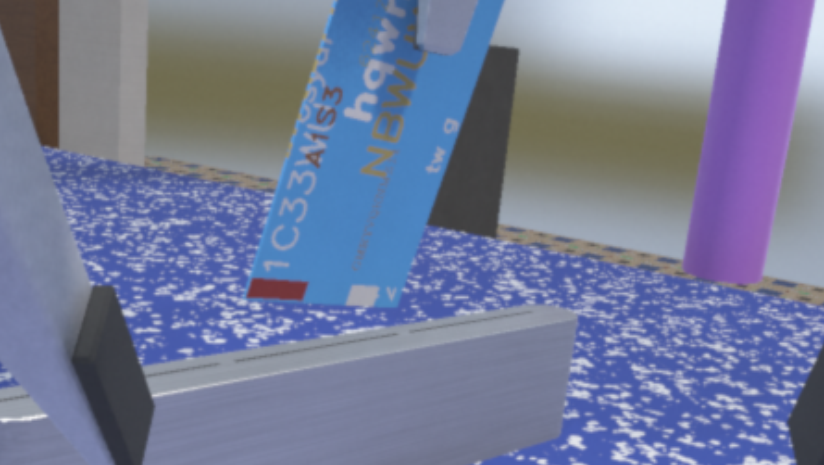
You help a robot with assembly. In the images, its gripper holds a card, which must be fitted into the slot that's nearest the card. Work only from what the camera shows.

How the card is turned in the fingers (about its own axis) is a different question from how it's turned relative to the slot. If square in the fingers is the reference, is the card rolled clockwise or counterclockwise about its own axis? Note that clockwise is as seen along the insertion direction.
counterclockwise
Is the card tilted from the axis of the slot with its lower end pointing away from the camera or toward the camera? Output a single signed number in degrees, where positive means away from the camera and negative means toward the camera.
1
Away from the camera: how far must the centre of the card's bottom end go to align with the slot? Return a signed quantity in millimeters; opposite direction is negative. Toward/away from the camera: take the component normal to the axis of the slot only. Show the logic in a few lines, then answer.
Lower end at (325, 304), slot at (322, 346)
Gap along the axis ≈ 11.1 mm
Pushed straight in, it lands at (322, 346)
Its miss has a component of 0.2 px away from the camera
Scale that way ≈ 1.1 px/mm
Offset = 0.2 / 1.1 = 0.2 mm
Final answer: -0.2
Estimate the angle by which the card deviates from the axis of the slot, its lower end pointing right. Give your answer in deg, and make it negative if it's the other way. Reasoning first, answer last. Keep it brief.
Lower end at (325, 304)
50 mm back along its center line: (389, 110)
If it were straight, that would be at (341, 99)
The difference has a component of 48.9 px right
At about 4.23 px/mm, that's 48.9 / 4.23 = 11.6 mm
Its top leans asin(11.6 / 50) = 13° that way, so its lower end points left
Final answer: -13
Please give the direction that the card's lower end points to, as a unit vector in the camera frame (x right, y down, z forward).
[-0.33, 0.90, 0.28]
